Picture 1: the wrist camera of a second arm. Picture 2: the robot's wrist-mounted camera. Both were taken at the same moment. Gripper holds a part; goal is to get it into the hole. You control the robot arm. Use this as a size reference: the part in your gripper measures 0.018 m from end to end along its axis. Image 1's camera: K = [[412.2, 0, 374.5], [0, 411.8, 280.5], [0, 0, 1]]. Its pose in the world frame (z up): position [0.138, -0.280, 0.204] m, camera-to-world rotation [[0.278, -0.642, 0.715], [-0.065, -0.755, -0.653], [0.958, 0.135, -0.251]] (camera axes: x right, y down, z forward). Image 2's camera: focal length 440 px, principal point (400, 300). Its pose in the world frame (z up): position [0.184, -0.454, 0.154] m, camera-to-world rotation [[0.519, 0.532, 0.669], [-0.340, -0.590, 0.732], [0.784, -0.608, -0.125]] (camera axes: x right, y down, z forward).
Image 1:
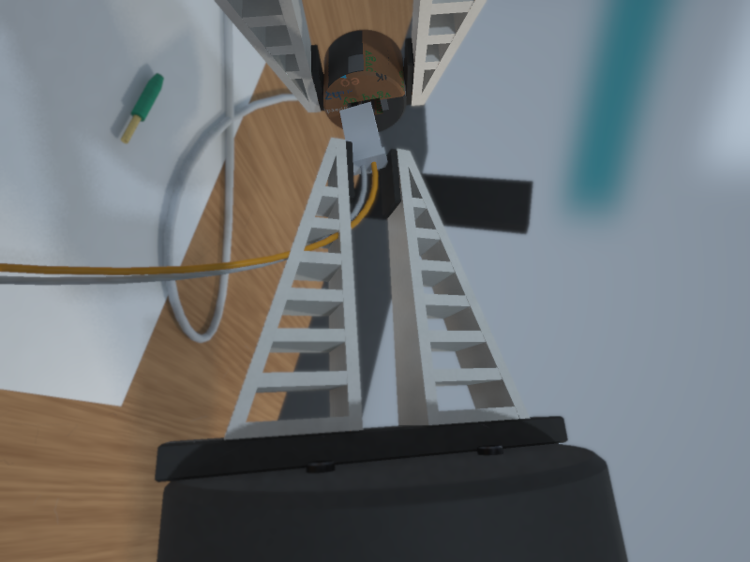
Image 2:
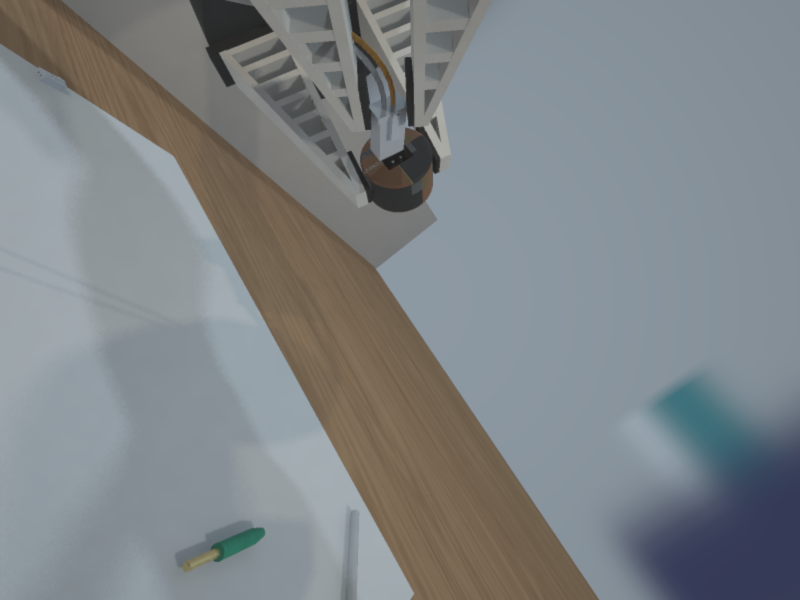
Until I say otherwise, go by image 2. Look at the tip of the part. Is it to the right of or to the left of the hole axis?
Left
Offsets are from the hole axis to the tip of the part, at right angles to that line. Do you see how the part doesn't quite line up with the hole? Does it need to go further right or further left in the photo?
It needs to go further right.
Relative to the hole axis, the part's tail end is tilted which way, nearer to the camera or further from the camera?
Further
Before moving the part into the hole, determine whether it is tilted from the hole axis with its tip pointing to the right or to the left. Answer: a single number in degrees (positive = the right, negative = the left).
-8
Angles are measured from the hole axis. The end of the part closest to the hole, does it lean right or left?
It leans left.
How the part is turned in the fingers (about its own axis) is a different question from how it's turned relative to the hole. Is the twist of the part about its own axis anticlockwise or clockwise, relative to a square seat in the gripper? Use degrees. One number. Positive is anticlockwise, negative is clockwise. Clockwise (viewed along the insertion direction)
30
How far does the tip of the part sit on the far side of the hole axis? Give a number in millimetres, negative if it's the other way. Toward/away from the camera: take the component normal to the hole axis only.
1.0
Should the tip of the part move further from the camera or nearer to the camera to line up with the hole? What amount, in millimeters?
1.0 mm nearer
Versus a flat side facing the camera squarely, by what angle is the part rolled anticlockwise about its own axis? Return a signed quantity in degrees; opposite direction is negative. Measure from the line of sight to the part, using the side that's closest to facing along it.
34
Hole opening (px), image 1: (365, 108)
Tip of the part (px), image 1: (357, 112)
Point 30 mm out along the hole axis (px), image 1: (367, 197)
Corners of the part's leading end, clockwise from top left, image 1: (339, 109), (370, 100), (374, 114), (344, 123)
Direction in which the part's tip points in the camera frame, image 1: [-0.18, -0.92, 0.35]
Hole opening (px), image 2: (396, 156)
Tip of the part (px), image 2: (387, 150)
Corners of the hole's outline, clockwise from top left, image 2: (379, 157), (403, 142), (413, 155), (389, 170)
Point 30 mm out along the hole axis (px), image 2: (386, 85)
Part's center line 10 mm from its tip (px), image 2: (387, 127)
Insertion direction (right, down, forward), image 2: [0.08, 0.32, 0.94]
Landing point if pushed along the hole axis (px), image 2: (387, 155)
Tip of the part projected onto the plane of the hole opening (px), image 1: (356, 104)
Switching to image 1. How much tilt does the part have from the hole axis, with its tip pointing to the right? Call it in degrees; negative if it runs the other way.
-9
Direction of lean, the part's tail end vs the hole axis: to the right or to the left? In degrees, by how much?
9° right
